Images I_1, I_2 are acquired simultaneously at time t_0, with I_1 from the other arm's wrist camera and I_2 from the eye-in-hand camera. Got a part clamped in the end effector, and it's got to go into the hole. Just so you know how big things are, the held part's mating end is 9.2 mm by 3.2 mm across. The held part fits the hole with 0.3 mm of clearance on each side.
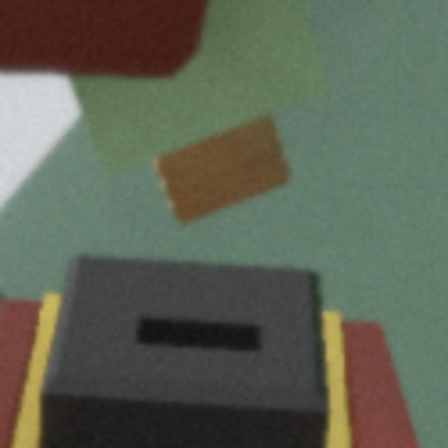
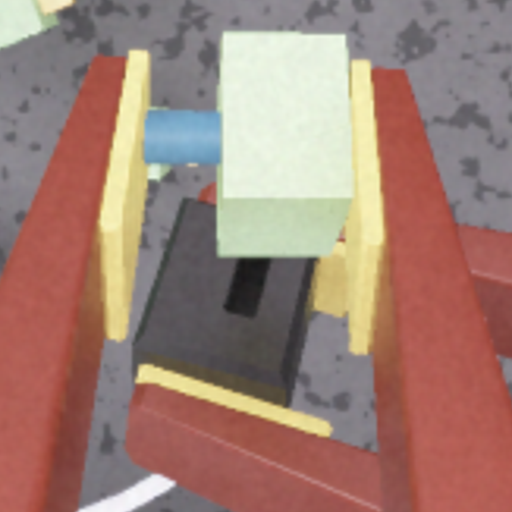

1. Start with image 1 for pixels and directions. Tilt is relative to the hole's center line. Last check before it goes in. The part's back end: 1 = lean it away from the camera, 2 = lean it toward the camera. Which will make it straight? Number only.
1

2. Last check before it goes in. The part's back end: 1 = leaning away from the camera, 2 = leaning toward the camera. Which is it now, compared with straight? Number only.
2

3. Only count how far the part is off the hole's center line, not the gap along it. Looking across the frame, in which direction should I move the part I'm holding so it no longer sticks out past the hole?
To the left.

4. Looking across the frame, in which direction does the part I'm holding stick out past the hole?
To the right.

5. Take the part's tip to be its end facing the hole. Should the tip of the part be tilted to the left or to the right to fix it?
The tip should be tilted to the left.

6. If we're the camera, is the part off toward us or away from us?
toward us

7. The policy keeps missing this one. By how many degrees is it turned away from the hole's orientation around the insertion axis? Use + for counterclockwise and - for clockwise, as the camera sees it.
16°

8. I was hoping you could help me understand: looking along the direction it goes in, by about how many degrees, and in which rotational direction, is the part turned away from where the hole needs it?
16° counterclockwise

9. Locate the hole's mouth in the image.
(200, 332)

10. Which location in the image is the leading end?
(231, 193)

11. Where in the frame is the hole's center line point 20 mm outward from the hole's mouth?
(212, 109)

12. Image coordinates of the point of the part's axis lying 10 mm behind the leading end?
(193, 83)

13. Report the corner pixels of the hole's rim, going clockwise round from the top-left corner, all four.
(141, 315), (260, 322), (260, 350), (138, 342)

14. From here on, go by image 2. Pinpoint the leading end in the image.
(267, 203)

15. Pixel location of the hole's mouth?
(249, 279)

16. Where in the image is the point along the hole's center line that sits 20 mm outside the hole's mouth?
(254, 180)

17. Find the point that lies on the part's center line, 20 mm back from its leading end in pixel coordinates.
(278, 150)

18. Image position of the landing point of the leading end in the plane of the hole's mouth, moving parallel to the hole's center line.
(262, 269)

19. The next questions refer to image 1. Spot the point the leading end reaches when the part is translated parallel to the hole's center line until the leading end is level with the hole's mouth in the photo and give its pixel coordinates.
(221, 343)

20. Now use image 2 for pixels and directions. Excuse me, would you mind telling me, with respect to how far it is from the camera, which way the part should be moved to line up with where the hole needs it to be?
Nearer the camera

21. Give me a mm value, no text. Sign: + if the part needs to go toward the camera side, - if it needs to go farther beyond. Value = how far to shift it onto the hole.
1

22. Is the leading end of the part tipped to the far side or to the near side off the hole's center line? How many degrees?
20° to the far side

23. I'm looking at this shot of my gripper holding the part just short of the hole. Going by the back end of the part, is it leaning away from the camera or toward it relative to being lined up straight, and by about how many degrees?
Toward the camera, 20°
